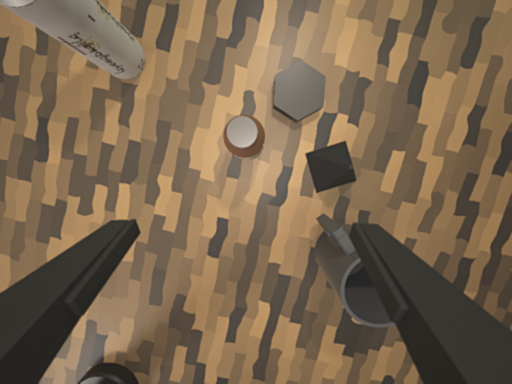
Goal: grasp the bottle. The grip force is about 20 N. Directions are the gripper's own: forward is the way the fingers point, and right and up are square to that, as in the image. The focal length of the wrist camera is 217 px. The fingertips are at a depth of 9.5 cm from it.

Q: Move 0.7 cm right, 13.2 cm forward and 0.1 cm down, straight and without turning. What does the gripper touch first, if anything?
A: Nothing

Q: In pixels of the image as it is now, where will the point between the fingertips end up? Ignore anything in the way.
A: (260, 137)

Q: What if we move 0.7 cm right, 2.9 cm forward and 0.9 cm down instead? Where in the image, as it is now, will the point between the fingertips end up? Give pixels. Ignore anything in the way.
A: (259, 206)

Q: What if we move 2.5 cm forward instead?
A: (247, 196)

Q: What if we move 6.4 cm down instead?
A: (246, 310)

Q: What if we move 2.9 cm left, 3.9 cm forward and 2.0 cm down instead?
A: (203, 210)

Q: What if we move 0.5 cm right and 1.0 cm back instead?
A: (255, 243)

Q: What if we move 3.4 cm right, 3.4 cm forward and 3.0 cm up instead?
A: (316, 136)

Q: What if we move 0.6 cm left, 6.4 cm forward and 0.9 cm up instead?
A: (240, 153)

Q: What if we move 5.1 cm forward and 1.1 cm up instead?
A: (249, 158)
